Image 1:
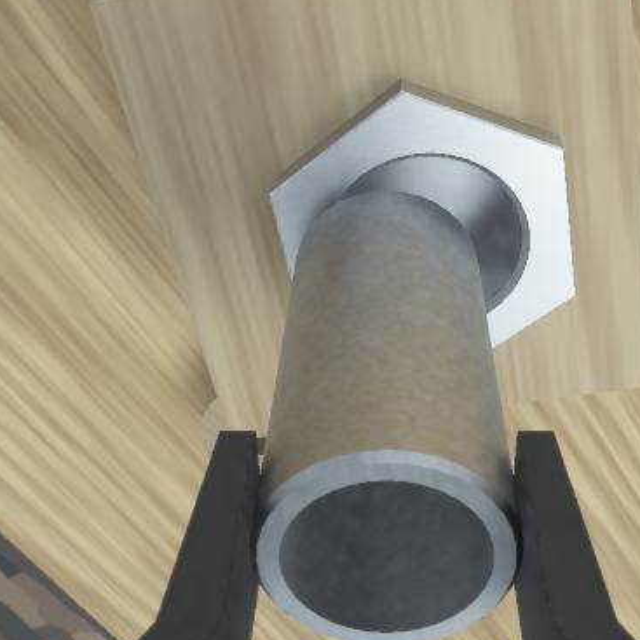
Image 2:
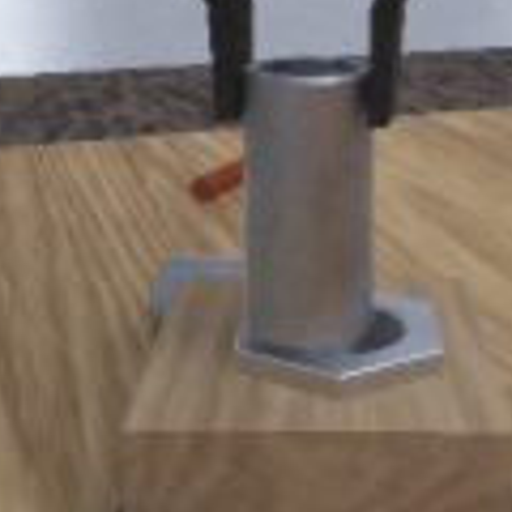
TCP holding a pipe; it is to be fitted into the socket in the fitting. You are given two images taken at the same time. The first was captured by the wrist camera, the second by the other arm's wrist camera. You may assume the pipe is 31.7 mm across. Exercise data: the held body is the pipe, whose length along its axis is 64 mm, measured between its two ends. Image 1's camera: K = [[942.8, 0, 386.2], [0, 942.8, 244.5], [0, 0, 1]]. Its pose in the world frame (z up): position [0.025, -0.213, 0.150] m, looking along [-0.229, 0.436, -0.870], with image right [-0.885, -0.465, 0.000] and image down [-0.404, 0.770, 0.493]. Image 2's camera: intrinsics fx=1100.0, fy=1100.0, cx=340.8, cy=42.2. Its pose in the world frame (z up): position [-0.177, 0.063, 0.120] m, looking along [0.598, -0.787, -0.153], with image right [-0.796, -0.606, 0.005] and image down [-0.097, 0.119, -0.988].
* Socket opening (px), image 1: [427, 247]
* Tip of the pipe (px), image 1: [386, 272]
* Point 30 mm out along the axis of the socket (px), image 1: [435, 349]
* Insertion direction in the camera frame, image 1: [0.00, -0.49, 0.87]
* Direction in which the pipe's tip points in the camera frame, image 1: [0.00, -0.49, 0.87]
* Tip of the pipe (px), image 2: [308, 320]
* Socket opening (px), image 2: [339, 324]
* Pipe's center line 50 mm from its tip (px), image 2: [308, 123]
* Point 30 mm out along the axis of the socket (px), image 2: [339, 208]
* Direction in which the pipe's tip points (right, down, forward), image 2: [-0.01, 0.99, 0.15]
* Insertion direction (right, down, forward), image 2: [-0.01, 0.99, 0.15]
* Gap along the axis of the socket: 2.1 mm
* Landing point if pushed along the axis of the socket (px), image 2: [308, 328]
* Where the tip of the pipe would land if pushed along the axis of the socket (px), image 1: [386, 266]

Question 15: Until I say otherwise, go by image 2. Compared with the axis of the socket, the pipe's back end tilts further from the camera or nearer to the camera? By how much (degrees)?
0°

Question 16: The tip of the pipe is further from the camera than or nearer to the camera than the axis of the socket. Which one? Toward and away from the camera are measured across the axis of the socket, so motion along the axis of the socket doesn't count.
Nearer

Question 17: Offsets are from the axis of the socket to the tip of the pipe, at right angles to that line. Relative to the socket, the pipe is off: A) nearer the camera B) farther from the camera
A

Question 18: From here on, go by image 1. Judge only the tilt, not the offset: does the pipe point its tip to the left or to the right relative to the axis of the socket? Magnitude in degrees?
0°

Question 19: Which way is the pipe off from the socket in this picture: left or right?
left

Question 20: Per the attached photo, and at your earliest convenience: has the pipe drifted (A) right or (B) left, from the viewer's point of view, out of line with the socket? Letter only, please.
B
